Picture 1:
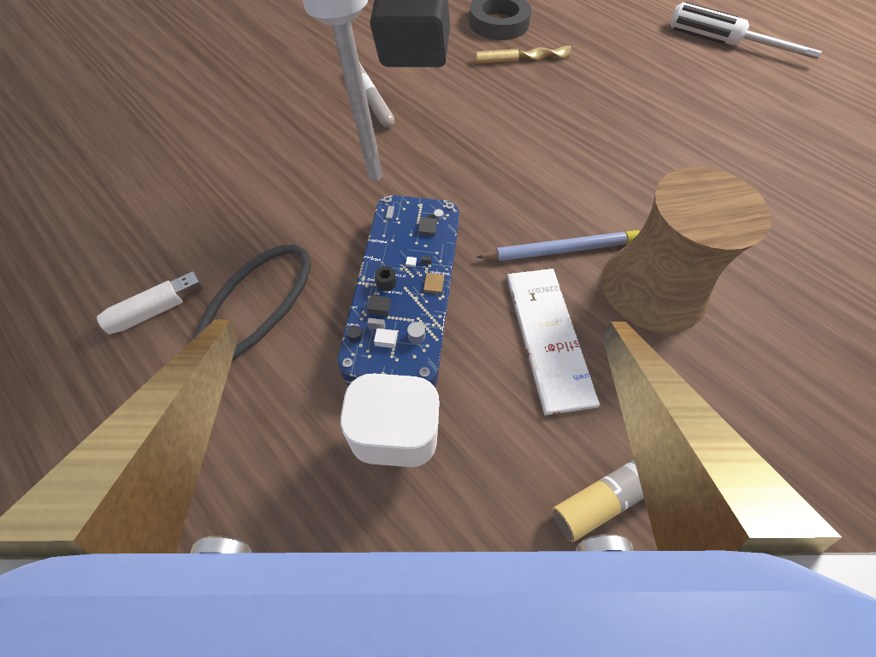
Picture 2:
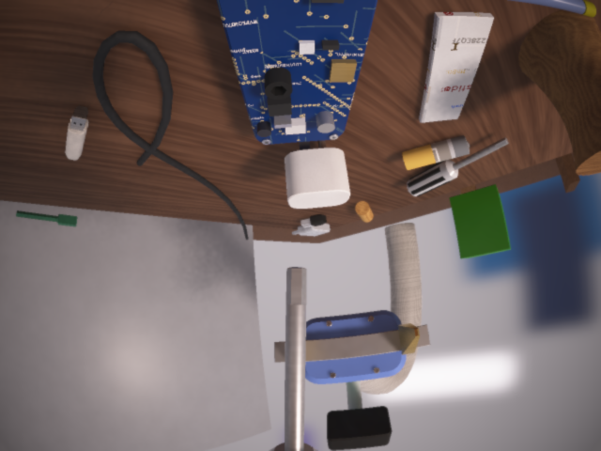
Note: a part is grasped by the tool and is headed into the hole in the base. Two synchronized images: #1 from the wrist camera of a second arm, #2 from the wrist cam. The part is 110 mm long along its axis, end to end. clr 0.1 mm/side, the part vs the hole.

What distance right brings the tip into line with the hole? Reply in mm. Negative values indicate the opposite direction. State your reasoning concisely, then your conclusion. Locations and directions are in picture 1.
Tip at (375, 176), hole at (385, 274)
Gap along the axis ≈ 60.3 mm
Pushed straight in, it lands at (388, 274)
Its miss has a component of 2.8 px right
Scale that way ≈ 2.1 px/mm
Offset = 2.8 / 2.1 = 1.3 mm
Answer: -1.3
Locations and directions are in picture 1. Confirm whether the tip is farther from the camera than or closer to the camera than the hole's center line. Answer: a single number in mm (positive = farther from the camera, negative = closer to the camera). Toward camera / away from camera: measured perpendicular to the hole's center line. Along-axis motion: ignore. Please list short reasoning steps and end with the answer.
Picture 1: tip at (375, 176), hole at (385, 274)
Picture 2: tip at (296, 267), hole at (278, 91)
Let g be the gap along the axis, d the offset away from picture 1's camera, and s the offset to the right in picture 1
s ≈ 1.4 mm
In picture 1 it looks 35.7 mm out along the axis: 0.6 g + 0.8 d = 35.7
In picture 2 it looks 45.0 mm out along the axis: 0.75 g - 0.63 d - 0.2 s = 45.0
Solving: g = 60.0 mm, d = -0.4 mm
Answer: -0.4
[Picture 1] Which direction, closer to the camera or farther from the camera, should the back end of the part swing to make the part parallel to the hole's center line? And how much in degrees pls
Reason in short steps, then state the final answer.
If it were straight, the part would be seen about 48° from end-on
It's seen about 53° from end-on
Its back end leans 53 - 48 = 5° farther from the camera, so its tip points closer to the camera
Answer: closer, 5 degrees
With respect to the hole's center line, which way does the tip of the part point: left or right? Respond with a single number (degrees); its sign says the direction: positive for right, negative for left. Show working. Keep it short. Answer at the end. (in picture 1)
Tip at (375, 176)
50 mm back along its center line: (343, 32)
If it were straight, that would be at (358, 37)
The difference has a component of 14.6 px left
At about 3.59 px/mm, that's 14.6 / 3.59 = 4.1 mm
Its back end leans asin(4.1 / 50) = 5° that way, so its tip points right
Answer: 5
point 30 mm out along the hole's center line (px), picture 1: (379, 231)
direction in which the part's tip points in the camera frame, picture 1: [0.08, 0.56, 0.83]
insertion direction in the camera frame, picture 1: [-0.02, 0.50, 0.87]
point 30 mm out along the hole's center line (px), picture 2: (283, 166)
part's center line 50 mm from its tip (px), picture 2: (294, 438)
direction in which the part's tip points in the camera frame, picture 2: [0.02, -0.96, 0.28]
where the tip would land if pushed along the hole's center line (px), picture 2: (282, 90)
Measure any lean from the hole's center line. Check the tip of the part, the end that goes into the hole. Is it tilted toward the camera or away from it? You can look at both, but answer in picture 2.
Away from it
